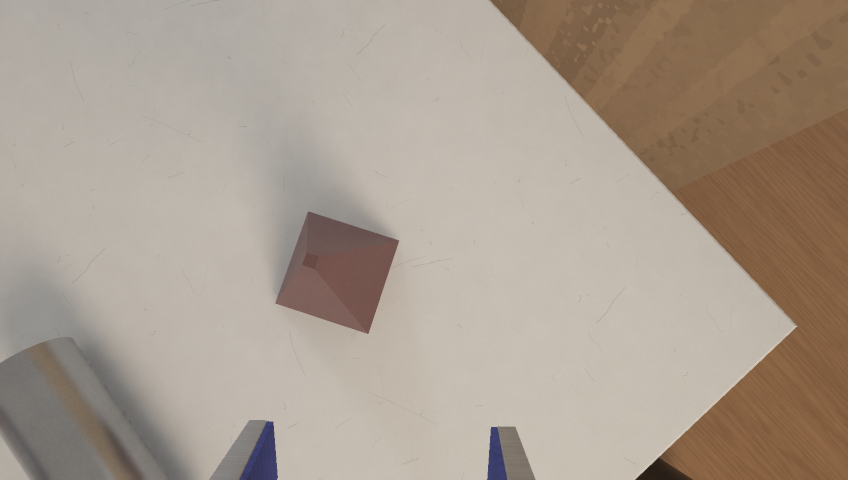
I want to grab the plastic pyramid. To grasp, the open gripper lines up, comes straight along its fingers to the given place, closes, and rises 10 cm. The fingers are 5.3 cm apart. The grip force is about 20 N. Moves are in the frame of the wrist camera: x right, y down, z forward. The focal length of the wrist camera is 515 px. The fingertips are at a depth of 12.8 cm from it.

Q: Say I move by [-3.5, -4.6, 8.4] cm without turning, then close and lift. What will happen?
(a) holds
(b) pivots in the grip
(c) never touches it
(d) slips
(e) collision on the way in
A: a

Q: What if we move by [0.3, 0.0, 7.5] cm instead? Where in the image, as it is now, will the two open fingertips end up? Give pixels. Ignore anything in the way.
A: [337, 372] and [471, 375]

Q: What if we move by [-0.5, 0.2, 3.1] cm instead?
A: [287, 413] and [458, 418]

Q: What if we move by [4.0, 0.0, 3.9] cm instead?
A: [432, 401] and [596, 405]
